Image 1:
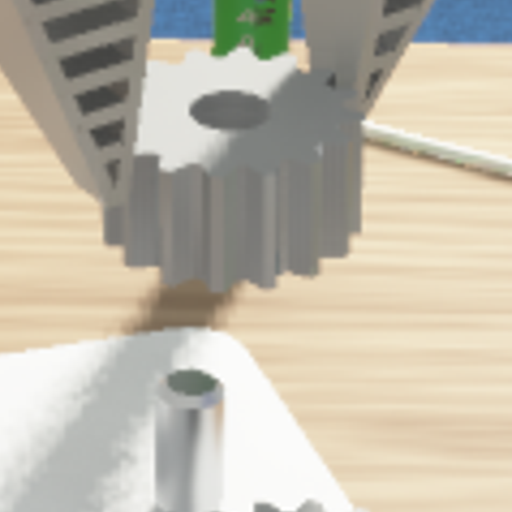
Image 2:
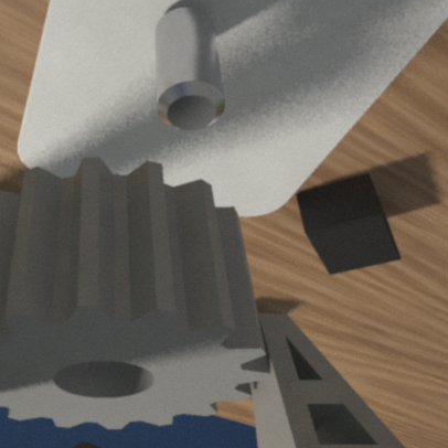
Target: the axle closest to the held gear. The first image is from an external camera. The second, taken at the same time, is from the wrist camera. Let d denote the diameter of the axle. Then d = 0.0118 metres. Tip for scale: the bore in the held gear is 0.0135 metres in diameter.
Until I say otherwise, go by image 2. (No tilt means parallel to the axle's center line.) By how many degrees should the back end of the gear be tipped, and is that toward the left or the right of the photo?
3°, toward the left.
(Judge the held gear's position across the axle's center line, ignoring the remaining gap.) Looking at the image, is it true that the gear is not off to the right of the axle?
Yes
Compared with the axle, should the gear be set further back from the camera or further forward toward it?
Further forward
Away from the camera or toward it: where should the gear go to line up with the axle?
Toward it
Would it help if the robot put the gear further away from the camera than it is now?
No
